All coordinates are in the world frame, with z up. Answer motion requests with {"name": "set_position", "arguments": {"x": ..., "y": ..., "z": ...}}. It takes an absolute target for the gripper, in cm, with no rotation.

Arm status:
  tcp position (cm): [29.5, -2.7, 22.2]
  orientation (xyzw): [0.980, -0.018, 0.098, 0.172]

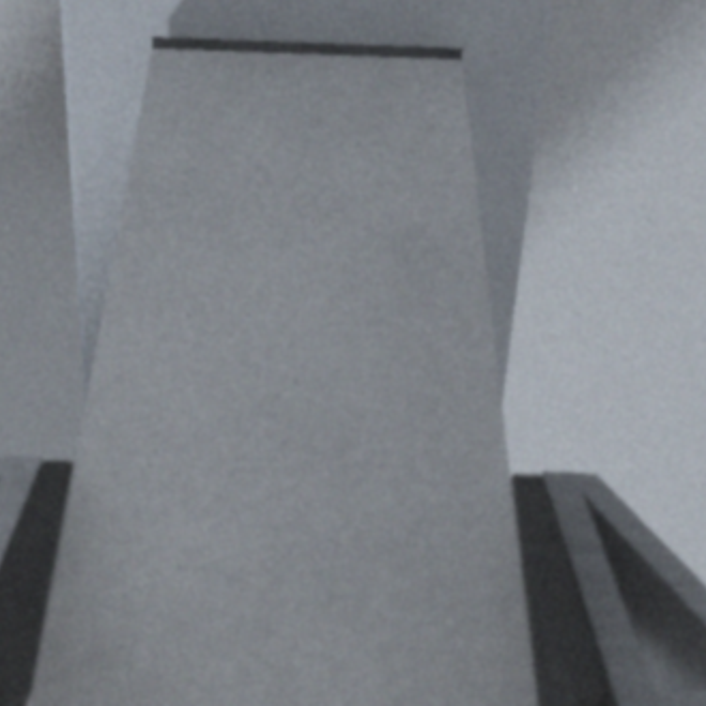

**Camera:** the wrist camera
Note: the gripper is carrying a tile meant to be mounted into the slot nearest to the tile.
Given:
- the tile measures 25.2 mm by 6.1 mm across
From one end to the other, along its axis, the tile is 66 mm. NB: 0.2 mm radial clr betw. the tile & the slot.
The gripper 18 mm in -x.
{"name": "set_position", "arguments": {"x": 27.7, "y": -2.7, "z": 22.2}}
